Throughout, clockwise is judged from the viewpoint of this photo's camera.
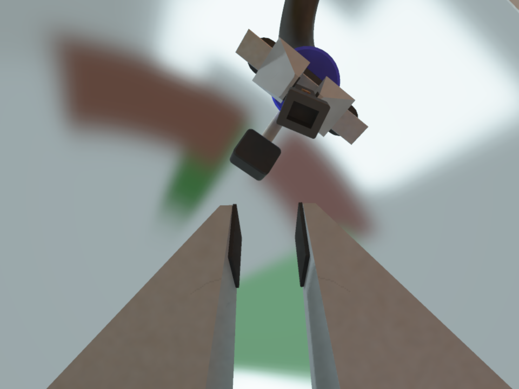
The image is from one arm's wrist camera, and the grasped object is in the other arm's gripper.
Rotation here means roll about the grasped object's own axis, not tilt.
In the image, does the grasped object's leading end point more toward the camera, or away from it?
toward

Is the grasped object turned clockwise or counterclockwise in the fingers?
counterclockwise

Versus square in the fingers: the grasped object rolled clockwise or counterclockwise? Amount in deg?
counterclockwise, 14 degrees
